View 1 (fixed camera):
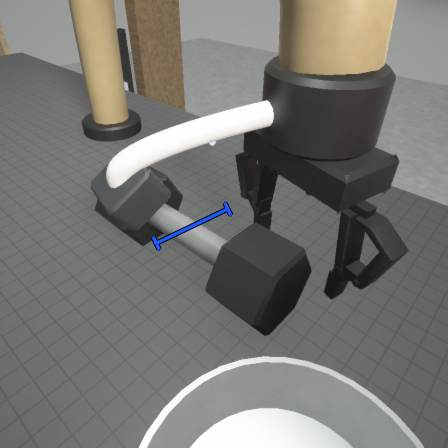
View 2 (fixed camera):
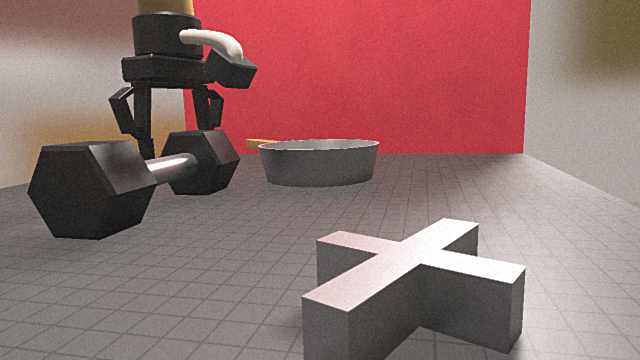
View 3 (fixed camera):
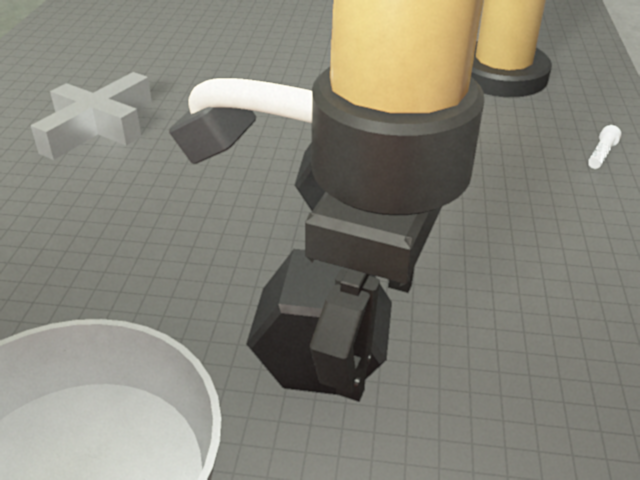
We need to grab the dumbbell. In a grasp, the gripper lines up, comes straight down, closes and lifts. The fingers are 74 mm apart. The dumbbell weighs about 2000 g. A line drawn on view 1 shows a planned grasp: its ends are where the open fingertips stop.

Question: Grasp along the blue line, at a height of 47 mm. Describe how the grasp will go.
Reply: The fingers miss it, and close on air.
